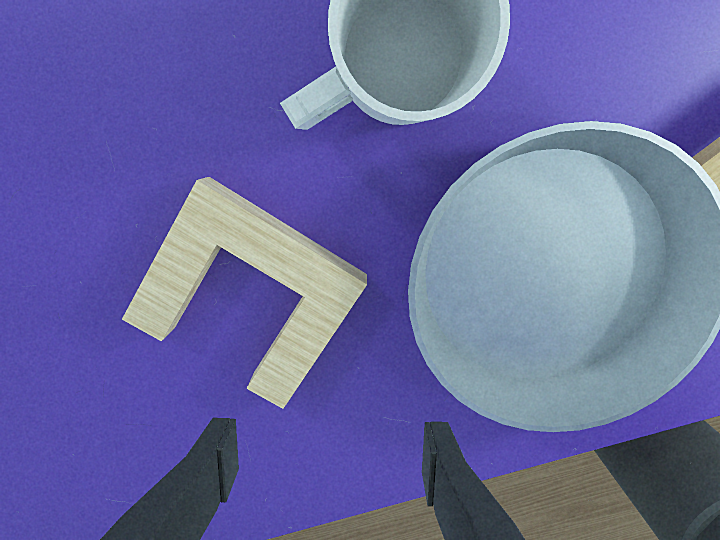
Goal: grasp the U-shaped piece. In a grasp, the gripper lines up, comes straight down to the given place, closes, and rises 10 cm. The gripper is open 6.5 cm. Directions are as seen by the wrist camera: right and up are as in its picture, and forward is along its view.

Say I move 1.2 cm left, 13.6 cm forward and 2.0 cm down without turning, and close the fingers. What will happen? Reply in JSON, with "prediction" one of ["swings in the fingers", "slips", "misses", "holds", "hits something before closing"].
{"prediction": "hits something before closing"}

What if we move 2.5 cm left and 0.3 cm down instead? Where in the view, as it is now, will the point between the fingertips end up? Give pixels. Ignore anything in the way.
(258, 453)
